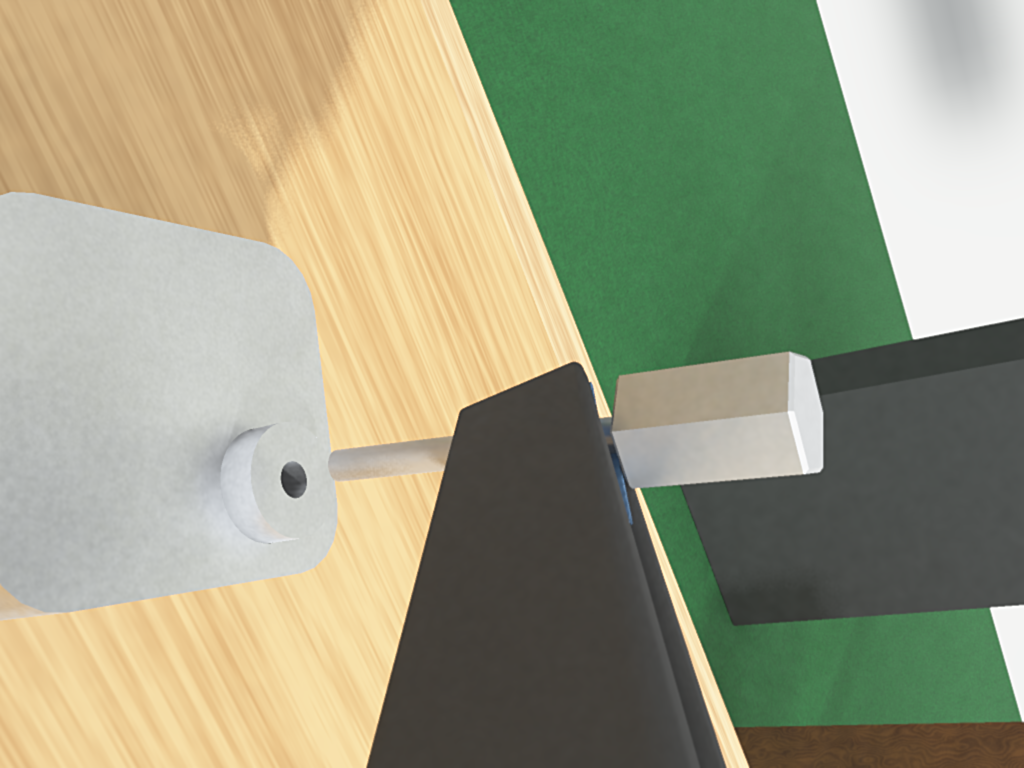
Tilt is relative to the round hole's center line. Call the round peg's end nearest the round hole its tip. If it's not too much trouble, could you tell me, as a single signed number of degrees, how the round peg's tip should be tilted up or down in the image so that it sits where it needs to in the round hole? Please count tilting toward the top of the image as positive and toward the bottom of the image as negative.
-4°
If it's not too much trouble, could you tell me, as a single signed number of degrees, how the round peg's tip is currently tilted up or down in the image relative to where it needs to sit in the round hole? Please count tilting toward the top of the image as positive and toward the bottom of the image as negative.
+4°
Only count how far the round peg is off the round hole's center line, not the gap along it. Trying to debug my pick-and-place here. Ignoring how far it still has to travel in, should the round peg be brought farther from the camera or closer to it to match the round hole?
Farther
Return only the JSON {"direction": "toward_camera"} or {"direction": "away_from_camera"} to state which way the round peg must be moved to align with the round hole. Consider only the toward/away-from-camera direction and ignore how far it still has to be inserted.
{"direction": "away_from_camera"}
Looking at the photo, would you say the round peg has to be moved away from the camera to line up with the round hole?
Yes
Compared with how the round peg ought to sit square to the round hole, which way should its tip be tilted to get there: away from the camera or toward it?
Away from the camera
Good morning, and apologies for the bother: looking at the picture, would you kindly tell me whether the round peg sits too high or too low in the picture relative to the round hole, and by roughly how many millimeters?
Too high, by 1 mm
